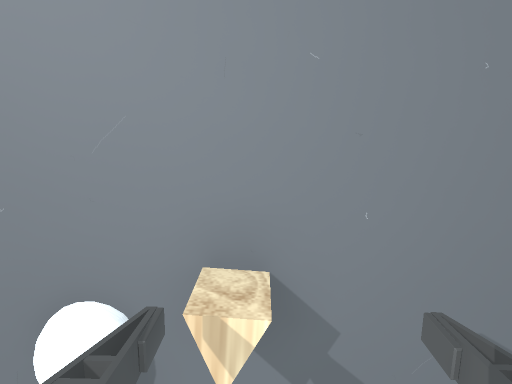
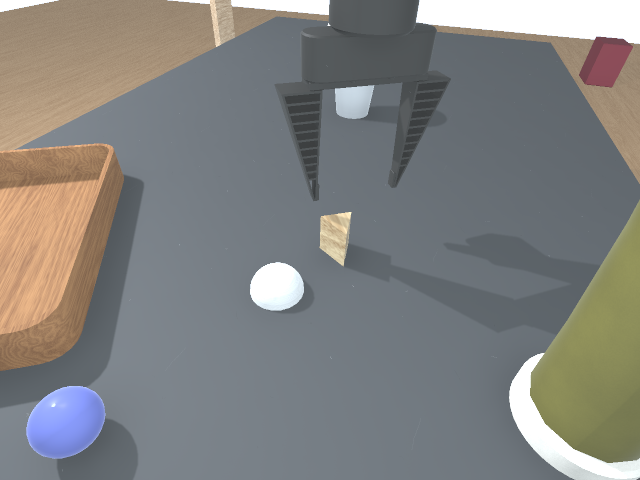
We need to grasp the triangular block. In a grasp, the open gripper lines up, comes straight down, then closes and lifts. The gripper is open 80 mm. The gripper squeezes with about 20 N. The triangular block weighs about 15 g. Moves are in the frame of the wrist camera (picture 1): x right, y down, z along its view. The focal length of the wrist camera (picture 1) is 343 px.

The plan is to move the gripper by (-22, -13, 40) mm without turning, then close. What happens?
The fingers miss it, and close on air.

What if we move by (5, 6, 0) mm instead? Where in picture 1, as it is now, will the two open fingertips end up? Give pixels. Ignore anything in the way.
(179, 340) and (436, 345)

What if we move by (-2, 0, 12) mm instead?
(168, 307) and (399, 312)

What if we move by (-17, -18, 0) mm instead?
(109, 262) and (365, 267)

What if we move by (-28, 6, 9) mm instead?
(89, 329) and (324, 334)
